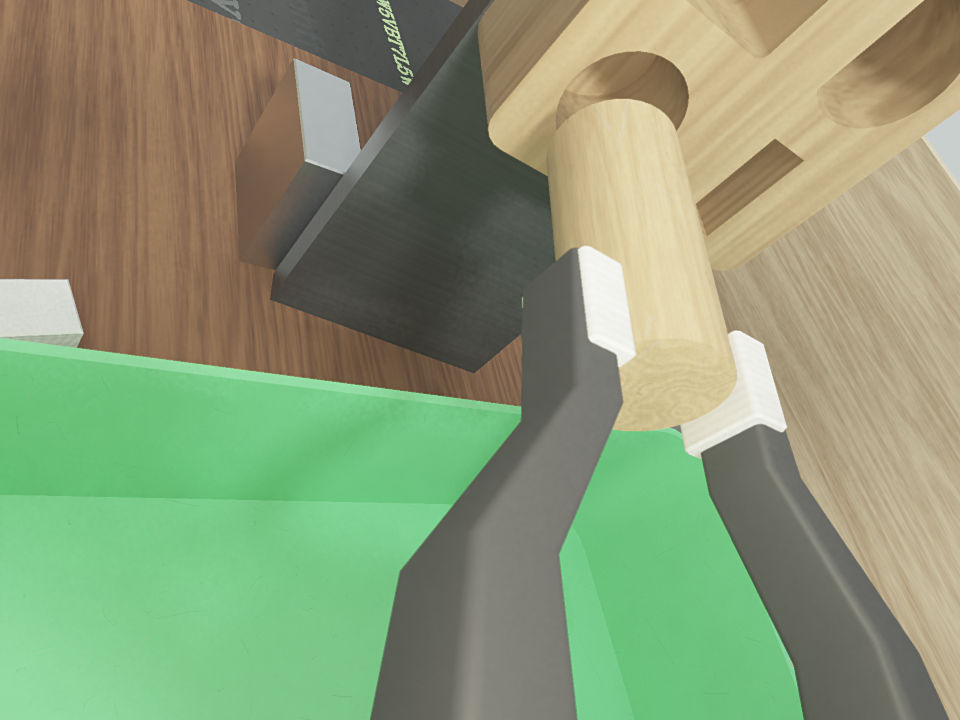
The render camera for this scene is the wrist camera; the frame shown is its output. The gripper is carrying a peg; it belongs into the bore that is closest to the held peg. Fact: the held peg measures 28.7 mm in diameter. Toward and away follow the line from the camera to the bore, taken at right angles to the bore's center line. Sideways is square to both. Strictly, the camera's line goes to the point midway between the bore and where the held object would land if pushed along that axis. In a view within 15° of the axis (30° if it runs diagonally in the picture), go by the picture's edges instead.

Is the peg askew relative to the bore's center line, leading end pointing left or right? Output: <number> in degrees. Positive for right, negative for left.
3.0
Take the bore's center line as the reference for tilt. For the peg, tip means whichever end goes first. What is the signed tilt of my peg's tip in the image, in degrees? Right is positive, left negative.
3.0°
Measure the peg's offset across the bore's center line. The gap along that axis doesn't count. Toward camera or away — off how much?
3 mm away from the camera.
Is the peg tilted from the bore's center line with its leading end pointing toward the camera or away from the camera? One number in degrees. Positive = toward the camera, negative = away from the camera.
-1.1
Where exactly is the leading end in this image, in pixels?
(611, 155)
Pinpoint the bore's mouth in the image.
(621, 112)
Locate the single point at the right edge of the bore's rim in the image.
(688, 89)
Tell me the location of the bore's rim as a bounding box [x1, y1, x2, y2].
[555, 51, 688, 165]
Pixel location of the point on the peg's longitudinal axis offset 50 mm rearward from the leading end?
(642, 336)
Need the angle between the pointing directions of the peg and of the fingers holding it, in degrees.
0.0°
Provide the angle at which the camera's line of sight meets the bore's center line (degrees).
38.4°
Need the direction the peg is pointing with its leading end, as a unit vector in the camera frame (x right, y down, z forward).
[-0.01, -0.82, 0.58]
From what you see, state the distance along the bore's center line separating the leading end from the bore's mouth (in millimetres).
9 mm
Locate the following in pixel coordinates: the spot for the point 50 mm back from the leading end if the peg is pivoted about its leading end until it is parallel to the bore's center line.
(657, 335)
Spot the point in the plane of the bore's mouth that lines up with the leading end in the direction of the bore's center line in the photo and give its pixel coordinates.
(605, 130)
